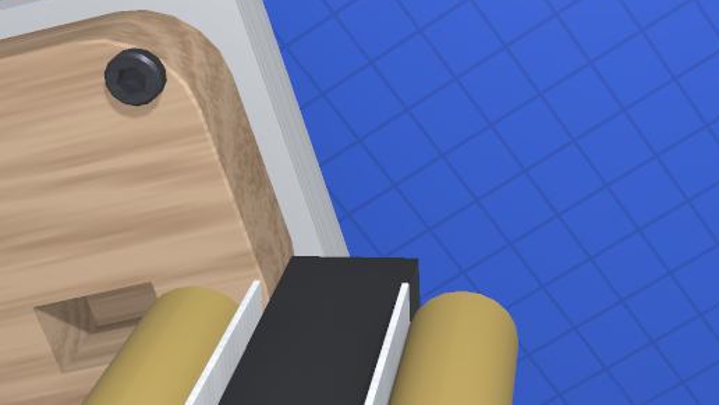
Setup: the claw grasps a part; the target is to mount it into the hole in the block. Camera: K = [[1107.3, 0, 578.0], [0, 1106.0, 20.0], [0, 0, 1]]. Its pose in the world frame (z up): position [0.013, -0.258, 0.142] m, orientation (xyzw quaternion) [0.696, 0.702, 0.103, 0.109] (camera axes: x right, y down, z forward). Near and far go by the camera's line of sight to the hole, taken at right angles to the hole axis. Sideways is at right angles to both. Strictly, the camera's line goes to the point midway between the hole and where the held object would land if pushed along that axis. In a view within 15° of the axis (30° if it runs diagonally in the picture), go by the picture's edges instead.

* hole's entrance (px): (105, 328)
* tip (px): (357, 290)
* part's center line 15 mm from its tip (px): (330, 363)
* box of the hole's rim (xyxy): [32, 281, 178, 373]
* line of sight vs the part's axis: 33 degrees
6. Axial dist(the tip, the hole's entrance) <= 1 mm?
yes
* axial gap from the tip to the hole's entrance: 0 mm
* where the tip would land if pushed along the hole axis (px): (357, 289)
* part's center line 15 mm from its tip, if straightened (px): (330, 362)
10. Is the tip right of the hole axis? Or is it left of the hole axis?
right
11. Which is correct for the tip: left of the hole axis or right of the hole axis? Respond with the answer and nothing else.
right
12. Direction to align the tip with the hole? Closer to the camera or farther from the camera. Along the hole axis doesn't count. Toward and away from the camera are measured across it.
farther
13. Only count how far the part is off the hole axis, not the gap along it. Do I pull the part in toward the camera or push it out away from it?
Push it out away from the camera, 21 mm.
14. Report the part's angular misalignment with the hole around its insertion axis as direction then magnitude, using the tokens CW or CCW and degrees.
CW 15
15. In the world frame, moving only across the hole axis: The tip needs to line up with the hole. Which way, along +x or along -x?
+x
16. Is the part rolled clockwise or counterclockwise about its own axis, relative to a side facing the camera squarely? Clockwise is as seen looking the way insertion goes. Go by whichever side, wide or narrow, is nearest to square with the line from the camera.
counterclockwise
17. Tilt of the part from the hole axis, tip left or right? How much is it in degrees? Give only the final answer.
1 degree left
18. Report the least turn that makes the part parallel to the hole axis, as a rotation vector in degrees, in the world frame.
[0, -1, 0]
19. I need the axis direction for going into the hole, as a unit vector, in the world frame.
[0.00, 0.00, -1.00]
